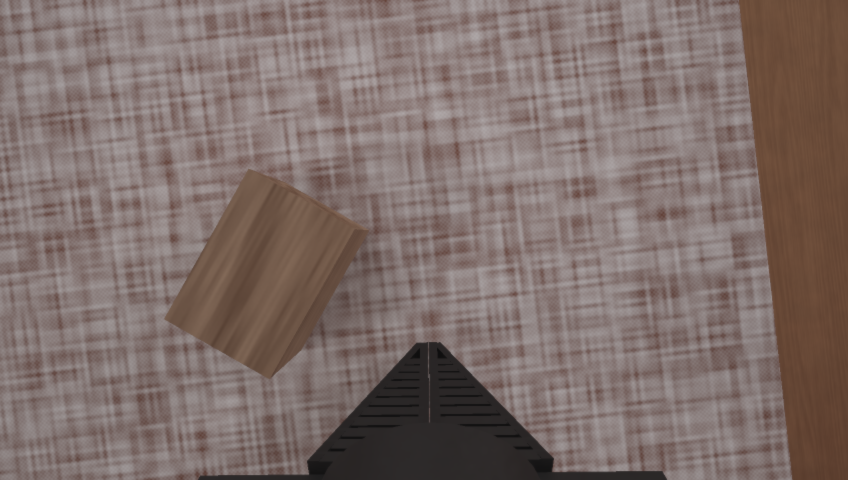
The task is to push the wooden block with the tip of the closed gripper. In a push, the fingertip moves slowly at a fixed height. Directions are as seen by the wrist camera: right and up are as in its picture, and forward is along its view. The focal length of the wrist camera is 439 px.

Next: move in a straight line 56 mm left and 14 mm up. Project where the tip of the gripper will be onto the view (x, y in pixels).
(281, 310)

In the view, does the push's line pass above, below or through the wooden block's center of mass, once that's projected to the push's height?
Below it

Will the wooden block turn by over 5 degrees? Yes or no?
Yes
